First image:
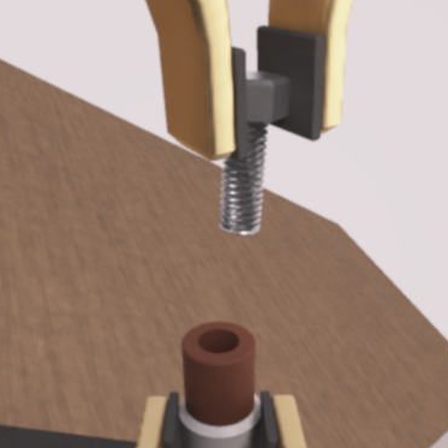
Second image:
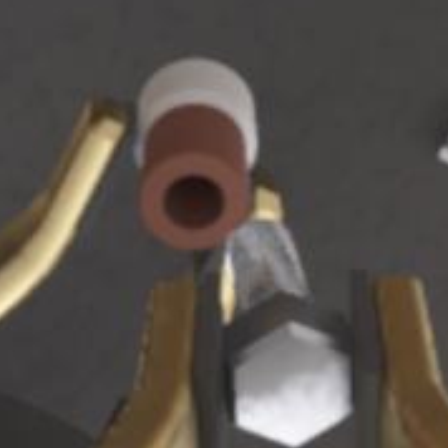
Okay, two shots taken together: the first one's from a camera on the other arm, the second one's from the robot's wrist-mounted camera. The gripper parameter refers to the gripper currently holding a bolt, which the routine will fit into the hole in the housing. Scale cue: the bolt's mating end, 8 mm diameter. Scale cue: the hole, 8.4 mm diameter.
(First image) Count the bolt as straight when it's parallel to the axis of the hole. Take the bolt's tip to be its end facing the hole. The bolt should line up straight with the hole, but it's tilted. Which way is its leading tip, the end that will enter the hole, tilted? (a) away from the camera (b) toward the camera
b

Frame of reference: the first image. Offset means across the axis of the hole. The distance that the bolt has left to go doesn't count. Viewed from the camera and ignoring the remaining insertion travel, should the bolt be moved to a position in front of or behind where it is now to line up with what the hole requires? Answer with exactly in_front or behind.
in_front

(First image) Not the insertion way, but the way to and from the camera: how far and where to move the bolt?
8.4 mm closer to the camera

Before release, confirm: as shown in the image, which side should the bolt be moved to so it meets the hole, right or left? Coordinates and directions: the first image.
Left

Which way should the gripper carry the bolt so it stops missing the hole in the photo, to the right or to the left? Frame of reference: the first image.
It should carry it to the left.

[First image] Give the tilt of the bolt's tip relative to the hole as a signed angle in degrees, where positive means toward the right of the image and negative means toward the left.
-3°

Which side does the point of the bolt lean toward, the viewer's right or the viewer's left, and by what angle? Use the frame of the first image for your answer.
The viewer's left, 3°

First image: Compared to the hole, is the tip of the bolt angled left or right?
Left.
